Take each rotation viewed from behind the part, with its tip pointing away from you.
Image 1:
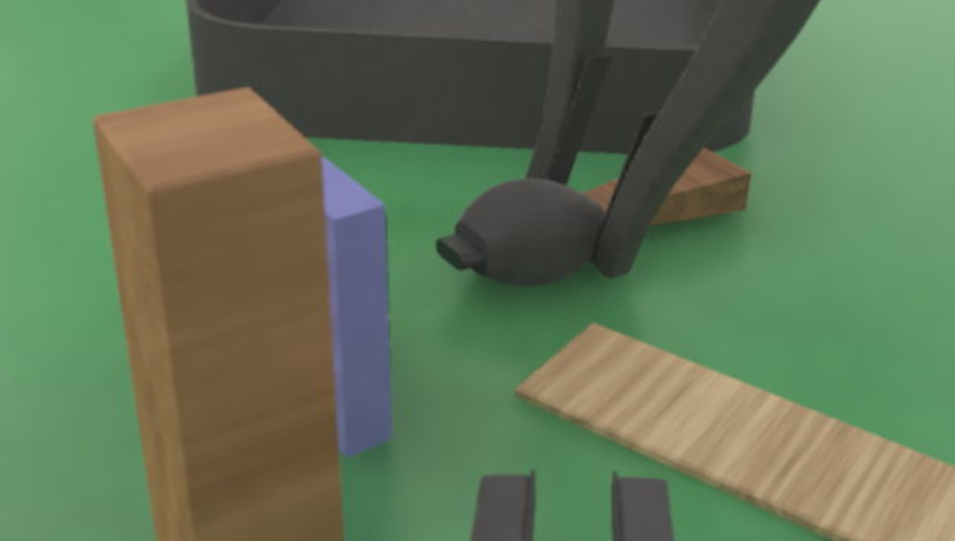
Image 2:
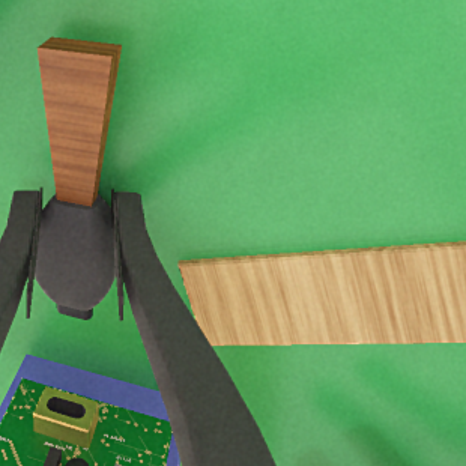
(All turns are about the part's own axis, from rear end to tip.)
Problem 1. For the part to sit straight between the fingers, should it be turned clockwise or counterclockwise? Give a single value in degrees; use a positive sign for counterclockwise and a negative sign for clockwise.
17.6
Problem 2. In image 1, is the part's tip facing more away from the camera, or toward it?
toward
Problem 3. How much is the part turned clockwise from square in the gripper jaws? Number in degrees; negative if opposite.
17.6
